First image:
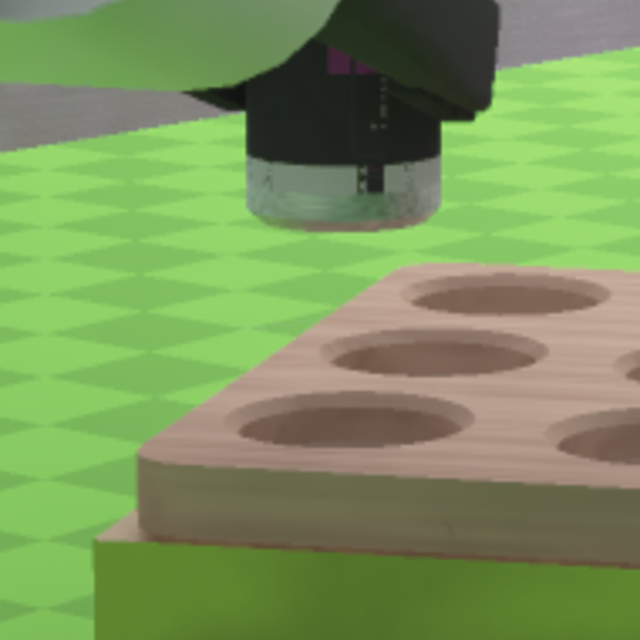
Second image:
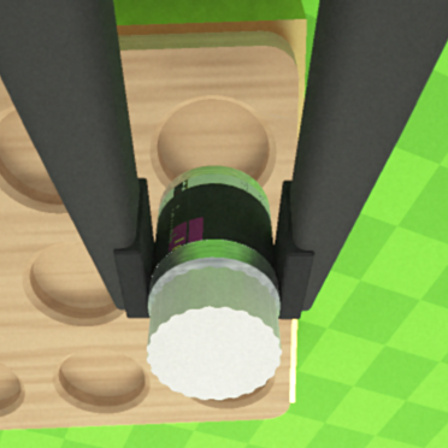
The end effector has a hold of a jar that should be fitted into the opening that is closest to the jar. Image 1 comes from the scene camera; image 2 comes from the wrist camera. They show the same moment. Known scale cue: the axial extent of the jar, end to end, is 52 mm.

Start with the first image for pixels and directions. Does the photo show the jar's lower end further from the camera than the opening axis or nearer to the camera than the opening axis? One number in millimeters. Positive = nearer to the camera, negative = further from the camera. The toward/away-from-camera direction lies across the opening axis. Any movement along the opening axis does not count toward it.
1
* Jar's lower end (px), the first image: (344, 218)
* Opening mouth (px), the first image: (350, 419)
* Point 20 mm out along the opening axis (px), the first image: (350, 287)
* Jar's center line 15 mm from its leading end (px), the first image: (344, 118)
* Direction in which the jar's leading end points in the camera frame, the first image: [-0.03, 0.99, 0.14]
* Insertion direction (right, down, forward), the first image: [-0.03, 0.99, 0.15]
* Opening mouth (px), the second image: (213, 154)
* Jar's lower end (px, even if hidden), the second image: (214, 209)
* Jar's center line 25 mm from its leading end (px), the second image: (214, 271)
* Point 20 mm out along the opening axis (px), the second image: (213, 191)
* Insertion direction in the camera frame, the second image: [-0.03, -0.65, 0.76]
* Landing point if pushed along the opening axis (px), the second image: (215, 150)
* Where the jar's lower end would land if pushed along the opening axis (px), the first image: (344, 420)
